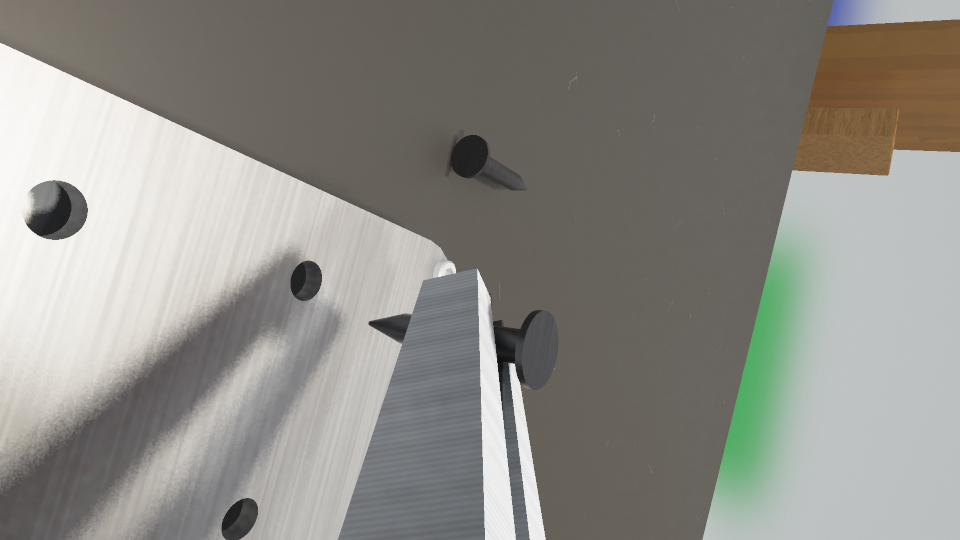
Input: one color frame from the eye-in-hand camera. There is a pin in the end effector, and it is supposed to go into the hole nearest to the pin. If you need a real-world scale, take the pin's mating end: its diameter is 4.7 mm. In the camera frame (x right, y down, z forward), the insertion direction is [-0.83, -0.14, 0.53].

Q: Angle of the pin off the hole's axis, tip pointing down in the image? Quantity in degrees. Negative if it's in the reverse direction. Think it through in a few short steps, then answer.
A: Tip at [369, 323]
20 mm back along its center line: [479, 340]
If it were straight, that would be at [478, 350]
The difference has a component of 10.5 px up in the image
At about 7.36 px/mm, that's 10.5 / 7.36 = 1.4 mm
Its rear end leans asin(1.4 / 20) = 4° that way, so its tip points down in the image
So: +4
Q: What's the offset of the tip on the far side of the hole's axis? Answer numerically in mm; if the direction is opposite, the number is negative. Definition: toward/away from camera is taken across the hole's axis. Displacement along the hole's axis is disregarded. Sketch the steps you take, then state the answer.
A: Tip at [369, 323], hole at [306, 280]
Gap along the axis ≈ 11.5 mm
Pushed straight in, it lands at [317, 309]
Its miss has a component of 18.0 px farther from the camera
Scale that way ≈ 4.62 px/mm
Offset = 18.0 / 4.62 = 3.9 mm
So: +3.9
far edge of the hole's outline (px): [321, 284]
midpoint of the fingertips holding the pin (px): [471, 313]
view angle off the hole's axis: 43°
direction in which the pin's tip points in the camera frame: [-0.84, -0.07, 0.53]
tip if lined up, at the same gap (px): [359, 292]
